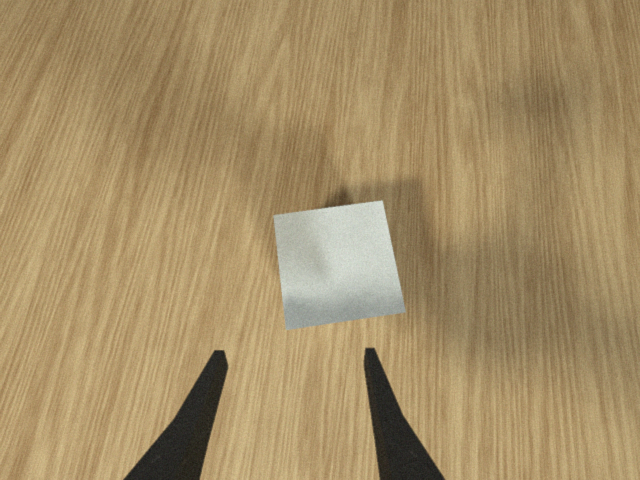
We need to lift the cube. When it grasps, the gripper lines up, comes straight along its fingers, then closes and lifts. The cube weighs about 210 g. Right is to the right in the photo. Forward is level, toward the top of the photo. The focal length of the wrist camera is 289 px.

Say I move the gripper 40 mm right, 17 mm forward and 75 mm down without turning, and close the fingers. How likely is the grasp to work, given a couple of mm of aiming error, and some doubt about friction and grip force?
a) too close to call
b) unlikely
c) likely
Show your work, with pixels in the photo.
Open fingertips: (323, 313) and (406, 311)
Their height above the table: 15 mm
Way in: a finger hits the cube at (318, 322).
Answer: b

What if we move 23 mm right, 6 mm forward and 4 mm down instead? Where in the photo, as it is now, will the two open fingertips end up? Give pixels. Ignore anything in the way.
(285, 341) and (416, 339)

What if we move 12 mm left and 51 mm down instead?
(232, 344) and (329, 342)

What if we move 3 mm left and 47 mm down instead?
(247, 345) and (345, 343)

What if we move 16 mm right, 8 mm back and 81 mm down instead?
(288, 352) and (370, 351)

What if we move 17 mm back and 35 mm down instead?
(245, 382) and (355, 380)

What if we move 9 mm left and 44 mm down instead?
(235, 345) and (335, 344)

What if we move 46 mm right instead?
(341, 357) and (478, 355)
